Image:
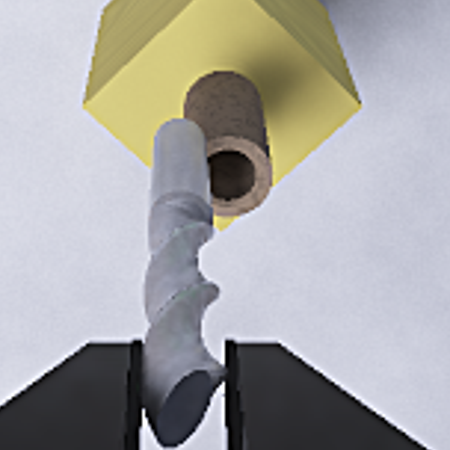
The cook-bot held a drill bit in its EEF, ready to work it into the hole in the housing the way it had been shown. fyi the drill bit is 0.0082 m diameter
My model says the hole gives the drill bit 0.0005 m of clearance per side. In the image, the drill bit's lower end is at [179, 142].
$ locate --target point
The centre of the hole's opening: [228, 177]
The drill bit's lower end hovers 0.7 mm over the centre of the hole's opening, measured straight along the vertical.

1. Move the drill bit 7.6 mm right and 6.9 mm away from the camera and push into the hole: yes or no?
No. Tilt the drill bit's rear end 9.6 degrees away from the camera, pivoting on its leading end. Then make that move, and slide it straight in.
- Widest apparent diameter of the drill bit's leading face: 41 px
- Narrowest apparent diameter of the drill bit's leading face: 40 px
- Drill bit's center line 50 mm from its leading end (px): [181, 242]
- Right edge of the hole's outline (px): [256, 176]
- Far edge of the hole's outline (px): [229, 202]
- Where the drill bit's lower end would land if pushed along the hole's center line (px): [179, 140]
